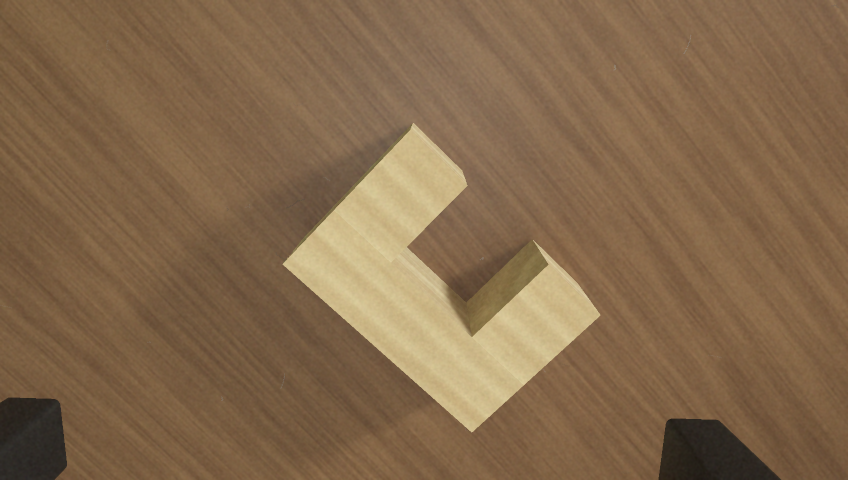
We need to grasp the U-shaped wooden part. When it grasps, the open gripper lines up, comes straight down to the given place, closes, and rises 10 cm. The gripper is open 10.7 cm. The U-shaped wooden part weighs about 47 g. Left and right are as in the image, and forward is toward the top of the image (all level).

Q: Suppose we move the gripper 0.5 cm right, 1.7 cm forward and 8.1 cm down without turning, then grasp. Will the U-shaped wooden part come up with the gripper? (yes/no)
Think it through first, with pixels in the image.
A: Open fingertips: (221, 238) and (587, 249)
Their height above the table: 1.3 cm
Way in: clear.
The fingers overlap it by 1.6 cm from their tips.
Width at the pads: 7.3 cm
Once gripped, the pads press on it about 20° from head-on.
Weight: about 47 g
Center of mass: (433, 282), 1.6 cm horizontally from the middle of where it's gripped
The pads can hold that.
Answer: yes

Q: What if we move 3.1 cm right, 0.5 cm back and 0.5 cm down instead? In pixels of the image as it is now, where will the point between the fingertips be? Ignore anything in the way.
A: (532, 457)

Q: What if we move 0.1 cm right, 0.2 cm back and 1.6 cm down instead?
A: (373, 409)

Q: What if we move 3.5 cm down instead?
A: (377, 361)
